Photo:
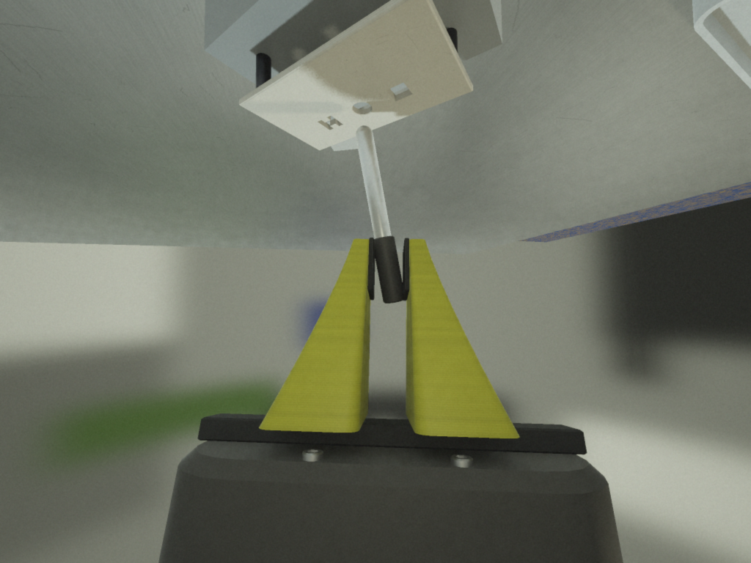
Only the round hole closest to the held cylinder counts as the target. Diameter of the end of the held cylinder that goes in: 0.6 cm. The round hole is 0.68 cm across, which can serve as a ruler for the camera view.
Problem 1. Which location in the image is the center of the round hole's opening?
(362, 108)
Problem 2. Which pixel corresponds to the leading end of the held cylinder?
(362, 126)
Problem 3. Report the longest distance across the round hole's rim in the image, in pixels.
20 px
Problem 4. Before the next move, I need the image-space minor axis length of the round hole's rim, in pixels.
12 px
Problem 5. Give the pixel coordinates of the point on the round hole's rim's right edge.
(371, 109)
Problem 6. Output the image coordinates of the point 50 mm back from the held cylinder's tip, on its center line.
(388, 268)
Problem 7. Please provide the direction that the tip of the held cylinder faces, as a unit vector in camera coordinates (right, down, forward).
[-0.18, -0.98, -0.06]
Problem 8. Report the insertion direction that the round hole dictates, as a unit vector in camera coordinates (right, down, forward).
[-0.01, -1.00, 0.05]
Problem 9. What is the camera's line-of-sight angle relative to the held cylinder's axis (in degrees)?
66°
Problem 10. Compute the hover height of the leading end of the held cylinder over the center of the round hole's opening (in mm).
6.3 mm
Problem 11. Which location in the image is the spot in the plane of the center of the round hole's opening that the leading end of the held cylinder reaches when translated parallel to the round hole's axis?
(362, 108)
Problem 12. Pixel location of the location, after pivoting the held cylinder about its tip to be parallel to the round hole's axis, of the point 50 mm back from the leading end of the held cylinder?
(364, 270)
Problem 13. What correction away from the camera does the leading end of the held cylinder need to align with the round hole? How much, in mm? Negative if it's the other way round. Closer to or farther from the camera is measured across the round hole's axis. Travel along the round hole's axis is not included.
+0.2
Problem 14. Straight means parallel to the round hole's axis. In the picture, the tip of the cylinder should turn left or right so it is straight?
right
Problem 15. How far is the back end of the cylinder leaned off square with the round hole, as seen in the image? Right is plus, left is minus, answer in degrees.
10°
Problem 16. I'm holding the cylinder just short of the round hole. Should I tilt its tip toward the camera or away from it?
Away from the camera.
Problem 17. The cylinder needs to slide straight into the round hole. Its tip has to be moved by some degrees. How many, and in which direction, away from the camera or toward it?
6 degrees, away from the camera.
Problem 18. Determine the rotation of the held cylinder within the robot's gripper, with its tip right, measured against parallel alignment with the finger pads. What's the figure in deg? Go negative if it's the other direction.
-11
